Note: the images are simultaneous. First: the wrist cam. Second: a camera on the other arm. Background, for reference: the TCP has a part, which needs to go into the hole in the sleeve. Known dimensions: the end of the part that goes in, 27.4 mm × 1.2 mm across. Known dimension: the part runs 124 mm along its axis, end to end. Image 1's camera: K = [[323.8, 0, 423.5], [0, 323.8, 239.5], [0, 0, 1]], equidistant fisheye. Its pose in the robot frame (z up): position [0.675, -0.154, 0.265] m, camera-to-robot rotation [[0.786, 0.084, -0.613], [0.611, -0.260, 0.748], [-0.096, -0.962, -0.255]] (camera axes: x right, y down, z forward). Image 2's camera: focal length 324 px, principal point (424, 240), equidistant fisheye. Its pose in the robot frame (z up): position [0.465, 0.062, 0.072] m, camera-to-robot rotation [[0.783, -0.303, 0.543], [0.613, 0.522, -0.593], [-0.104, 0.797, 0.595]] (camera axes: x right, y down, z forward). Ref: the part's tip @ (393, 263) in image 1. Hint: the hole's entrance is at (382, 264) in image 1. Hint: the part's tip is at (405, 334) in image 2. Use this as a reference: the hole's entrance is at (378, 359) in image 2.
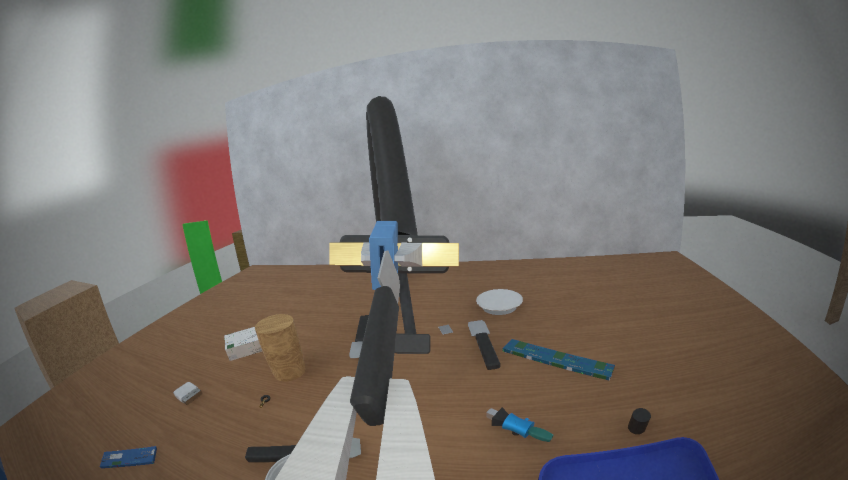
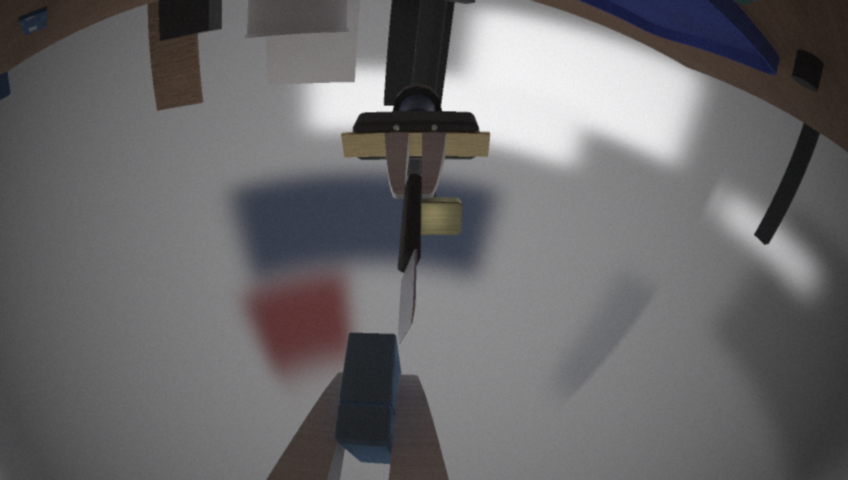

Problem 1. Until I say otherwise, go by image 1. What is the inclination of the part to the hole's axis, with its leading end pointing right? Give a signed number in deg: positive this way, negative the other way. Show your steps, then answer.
Leading end at (393, 263)
50 mm back along its center line: (386, 305)
If it were straight, that would be at (385, 302)
The difference has a component of 1.3 px right
At about 1.84 px/mm, that's 1.3 / 1.84 = 0.7 mm
Its tail end leans asin(0.7 / 50) = 1° that way, so its leading end points left
So: -1
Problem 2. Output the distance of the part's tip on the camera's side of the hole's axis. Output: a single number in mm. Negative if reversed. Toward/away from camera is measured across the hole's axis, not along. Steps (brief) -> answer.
Image 1: leading end at (393, 263), hole at (382, 264)
Image 2: leading end at (405, 334), hole at (378, 359)
Let g be the gap along the axis, d the offset away from image 1's camera, and s the offset to the right in image 1
s ≈ 7.5 mm
In image 1 it looks -2.7 mm out along the axis: 0.44 g + 0.9 d - 0.03 s = -2.7
In image 2 it looks 13.0 mm out along the axis: 0.9 g + 0.4 d + 0.17 s = 13.0
Solving: g = 18.2 mm, d = -11.7 mm
So: 11.7
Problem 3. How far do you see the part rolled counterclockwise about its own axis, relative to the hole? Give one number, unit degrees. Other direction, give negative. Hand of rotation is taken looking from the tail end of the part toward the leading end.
18
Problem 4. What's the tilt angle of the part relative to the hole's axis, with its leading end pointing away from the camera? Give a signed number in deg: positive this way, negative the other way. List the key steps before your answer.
Leading end at (393, 263)
50 mm back along its center line: (386, 305)
If it were straight, that would be at (385, 302)
The difference has a component of 2.5 px away from the camera
At about 1.54 px/mm, that's 2.5 / 1.54 = 1.6 mm
Its tail end leans asin(1.6 / 50) = 2° that way, so its leading end points towards the camera
So: -2
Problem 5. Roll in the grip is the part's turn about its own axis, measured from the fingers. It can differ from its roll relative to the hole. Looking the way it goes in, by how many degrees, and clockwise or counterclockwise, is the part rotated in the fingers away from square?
It's rotated 18° counterclockwise away from square.
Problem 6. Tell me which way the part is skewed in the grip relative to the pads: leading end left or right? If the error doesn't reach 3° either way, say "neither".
neither
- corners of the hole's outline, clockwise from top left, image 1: (379, 246), (383, 246), (385, 282), (380, 282)
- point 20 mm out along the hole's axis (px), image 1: (378, 277)
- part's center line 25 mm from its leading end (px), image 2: (407, 291)
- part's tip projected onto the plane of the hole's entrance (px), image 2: (404, 369)
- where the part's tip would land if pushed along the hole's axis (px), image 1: (395, 253)
